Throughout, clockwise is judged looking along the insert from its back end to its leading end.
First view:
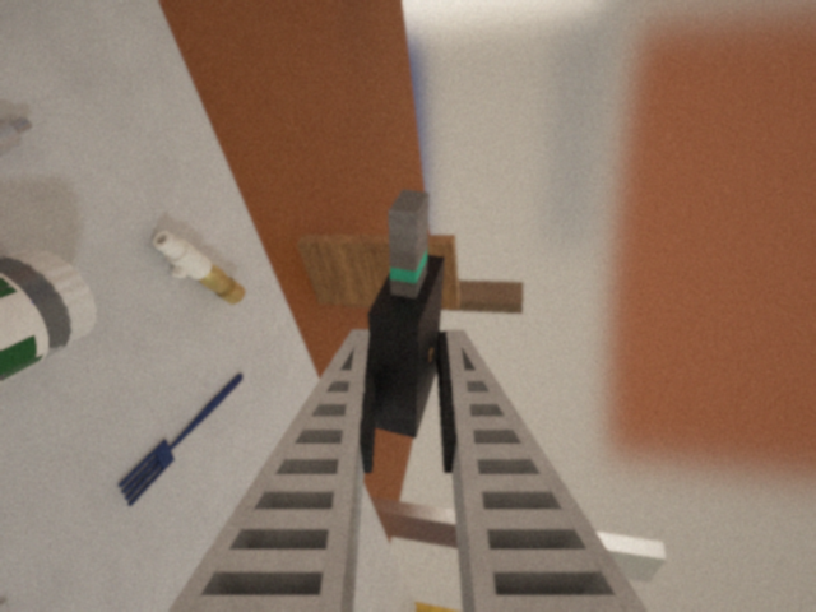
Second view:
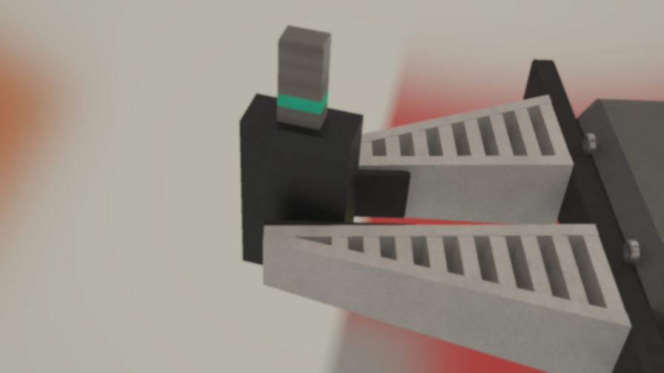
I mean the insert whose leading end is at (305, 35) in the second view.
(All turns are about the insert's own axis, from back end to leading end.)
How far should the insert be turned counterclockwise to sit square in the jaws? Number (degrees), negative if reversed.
-16
